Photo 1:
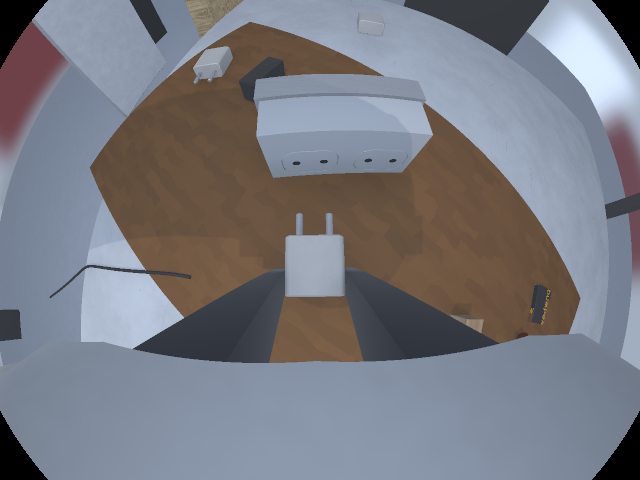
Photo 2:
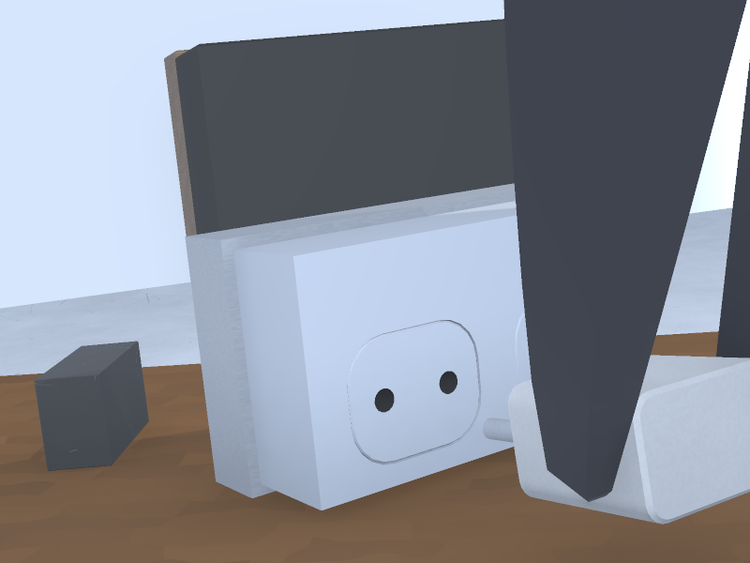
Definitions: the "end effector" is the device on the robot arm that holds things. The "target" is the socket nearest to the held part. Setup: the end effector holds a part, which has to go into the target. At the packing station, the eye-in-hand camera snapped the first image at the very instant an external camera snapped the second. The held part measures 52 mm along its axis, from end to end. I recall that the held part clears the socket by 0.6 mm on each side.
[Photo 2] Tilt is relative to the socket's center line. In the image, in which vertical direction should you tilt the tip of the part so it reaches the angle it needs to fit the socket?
Up
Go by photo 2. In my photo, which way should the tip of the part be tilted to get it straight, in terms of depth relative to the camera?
Toward the camera
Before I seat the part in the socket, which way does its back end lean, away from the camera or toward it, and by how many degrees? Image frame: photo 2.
Toward the camera, by 6 degrees.
